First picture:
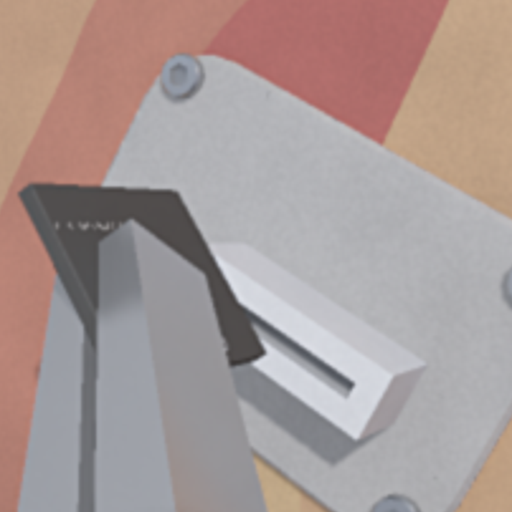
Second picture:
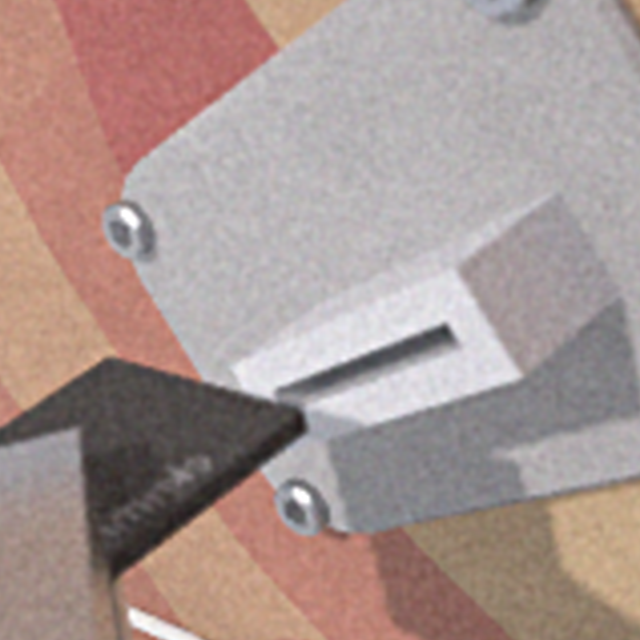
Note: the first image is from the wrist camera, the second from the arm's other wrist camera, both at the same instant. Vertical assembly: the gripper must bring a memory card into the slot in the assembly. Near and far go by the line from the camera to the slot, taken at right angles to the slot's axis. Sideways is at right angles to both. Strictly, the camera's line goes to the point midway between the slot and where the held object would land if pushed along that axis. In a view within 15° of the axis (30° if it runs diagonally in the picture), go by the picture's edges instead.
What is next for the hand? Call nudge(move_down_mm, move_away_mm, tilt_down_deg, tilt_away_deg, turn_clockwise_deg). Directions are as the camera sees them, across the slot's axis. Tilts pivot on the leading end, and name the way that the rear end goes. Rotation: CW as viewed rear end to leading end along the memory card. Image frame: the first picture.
nudge(9.1, -2.5, 0, 0, -27)
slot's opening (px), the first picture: (274, 337)
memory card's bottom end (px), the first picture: (215, 273)
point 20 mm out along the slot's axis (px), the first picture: (202, 352)
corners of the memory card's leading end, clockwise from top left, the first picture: (166, 198), (178, 190), (268, 353), (255, 361)
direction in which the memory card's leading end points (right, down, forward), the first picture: [0.52, 0.08, 0.85]
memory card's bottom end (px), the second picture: (203, 389)
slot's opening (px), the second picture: (358, 371)
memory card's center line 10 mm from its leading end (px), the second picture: (120, 448)
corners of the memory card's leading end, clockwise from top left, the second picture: (110, 354), (305, 407), (310, 430), (116, 373)
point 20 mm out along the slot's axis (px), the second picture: (195, 495)
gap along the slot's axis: 9.2 mm
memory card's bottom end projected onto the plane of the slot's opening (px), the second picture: (273, 339)
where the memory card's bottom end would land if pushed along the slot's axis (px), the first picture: (248, 271)

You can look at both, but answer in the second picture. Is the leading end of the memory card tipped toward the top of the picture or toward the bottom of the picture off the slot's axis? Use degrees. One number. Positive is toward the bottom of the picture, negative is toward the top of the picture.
0.0
